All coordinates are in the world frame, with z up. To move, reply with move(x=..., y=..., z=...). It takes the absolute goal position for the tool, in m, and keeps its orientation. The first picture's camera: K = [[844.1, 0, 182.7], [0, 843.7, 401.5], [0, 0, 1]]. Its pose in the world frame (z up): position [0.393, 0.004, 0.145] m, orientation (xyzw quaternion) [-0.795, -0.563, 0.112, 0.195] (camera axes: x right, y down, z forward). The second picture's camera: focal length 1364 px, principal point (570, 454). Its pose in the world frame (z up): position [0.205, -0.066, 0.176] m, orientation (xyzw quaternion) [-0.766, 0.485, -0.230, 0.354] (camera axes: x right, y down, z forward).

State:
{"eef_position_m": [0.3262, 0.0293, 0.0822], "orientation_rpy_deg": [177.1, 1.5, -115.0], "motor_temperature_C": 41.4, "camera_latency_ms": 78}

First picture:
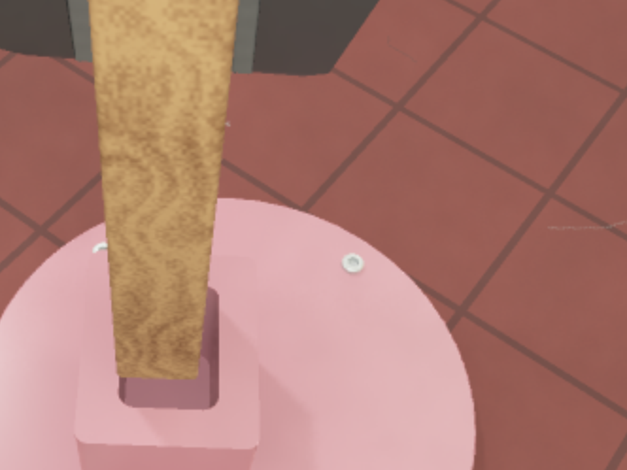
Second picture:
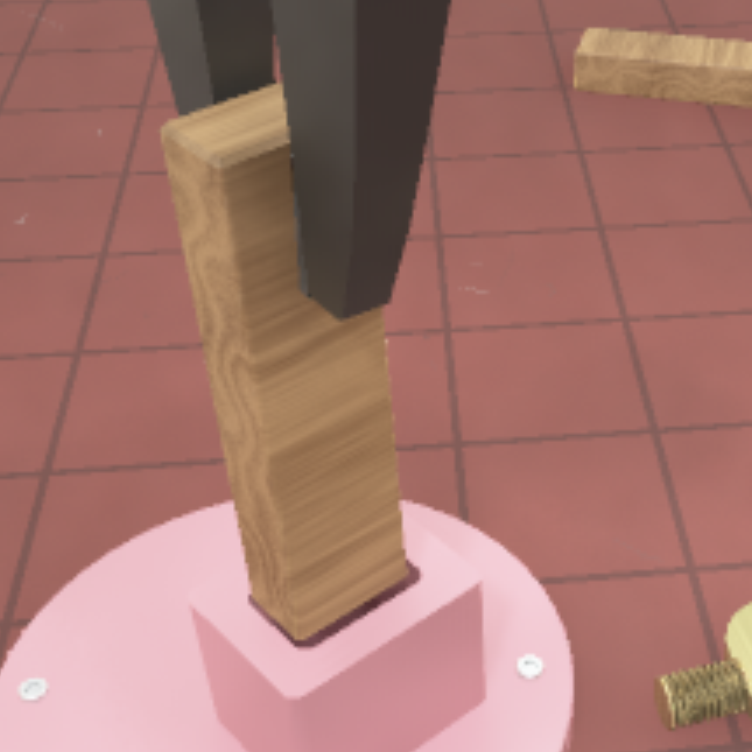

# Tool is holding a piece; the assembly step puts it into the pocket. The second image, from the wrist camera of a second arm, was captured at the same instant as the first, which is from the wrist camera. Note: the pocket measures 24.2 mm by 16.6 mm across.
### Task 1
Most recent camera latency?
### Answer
78 ms
